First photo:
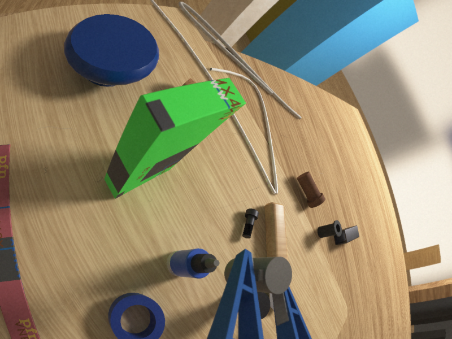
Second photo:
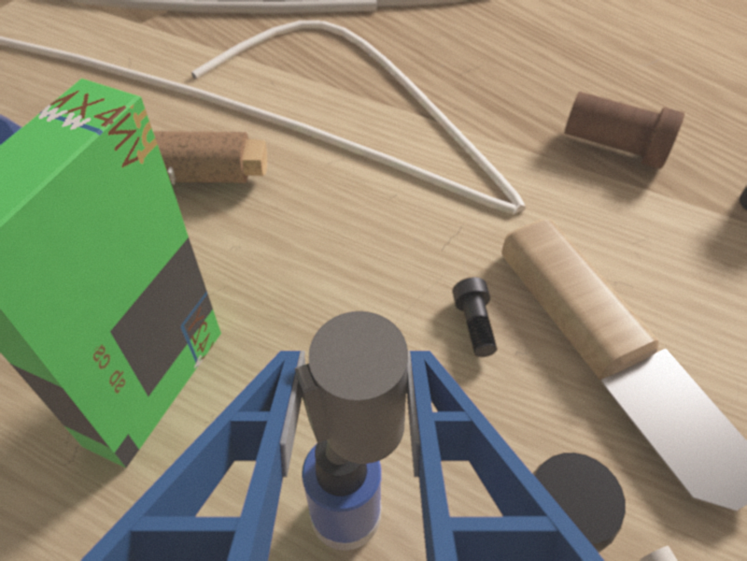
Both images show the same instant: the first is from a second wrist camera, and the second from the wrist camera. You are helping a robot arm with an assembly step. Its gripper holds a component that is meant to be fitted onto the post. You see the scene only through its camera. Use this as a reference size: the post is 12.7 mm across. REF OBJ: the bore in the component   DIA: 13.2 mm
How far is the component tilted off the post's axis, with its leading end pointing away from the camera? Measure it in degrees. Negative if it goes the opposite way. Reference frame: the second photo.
+3.4
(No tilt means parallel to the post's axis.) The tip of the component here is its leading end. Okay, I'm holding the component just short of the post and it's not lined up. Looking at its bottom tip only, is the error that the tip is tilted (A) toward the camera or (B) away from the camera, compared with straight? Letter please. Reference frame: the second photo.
B
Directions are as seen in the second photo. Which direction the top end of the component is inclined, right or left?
It is inclined to the left.
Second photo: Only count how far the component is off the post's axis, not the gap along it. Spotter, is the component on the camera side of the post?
Yes
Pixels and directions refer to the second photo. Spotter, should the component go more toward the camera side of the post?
No
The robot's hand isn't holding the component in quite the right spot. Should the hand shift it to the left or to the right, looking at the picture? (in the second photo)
It should shift it to the left.
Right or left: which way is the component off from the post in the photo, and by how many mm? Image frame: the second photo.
Right, 5.7 mm
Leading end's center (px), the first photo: (237, 273)
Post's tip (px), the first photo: (216, 263)
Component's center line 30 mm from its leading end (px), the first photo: (278, 275)
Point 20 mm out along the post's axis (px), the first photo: (238, 261)
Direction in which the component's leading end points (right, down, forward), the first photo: [-0.55, 0.30, 0.78]
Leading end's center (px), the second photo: (364, 424)
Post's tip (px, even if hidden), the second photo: (338, 436)
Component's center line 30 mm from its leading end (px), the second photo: (358, 355)
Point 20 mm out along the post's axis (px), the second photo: (333, 394)
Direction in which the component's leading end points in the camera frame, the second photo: [0.02, 0.56, 0.83]
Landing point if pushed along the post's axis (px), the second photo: (365, 451)
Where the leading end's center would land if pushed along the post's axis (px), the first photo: (222, 272)
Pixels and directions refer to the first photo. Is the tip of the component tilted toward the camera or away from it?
away
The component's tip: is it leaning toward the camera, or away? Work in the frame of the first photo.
away
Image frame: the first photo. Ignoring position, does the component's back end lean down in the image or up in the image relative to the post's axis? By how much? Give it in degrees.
Down, 2.6°
